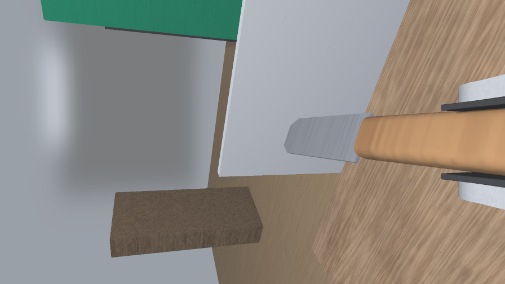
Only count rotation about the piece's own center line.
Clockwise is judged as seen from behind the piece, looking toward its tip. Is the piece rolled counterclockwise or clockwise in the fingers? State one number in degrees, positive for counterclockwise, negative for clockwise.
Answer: -20
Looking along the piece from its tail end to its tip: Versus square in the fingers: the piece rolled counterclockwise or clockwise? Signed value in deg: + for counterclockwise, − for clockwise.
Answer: -20
